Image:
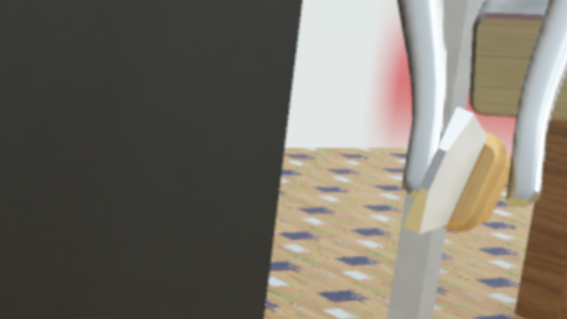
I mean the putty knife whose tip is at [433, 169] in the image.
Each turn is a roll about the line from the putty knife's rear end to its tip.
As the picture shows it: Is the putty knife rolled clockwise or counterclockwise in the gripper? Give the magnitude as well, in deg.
Clockwise, 19°

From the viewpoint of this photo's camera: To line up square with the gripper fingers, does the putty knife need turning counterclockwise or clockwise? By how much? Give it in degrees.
Counterclockwise, 19°

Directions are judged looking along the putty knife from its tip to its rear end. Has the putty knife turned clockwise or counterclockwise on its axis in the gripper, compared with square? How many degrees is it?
Clockwise, 19°

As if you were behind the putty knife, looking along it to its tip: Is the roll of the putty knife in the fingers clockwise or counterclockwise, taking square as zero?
Counterclockwise

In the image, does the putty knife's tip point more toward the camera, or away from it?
Toward
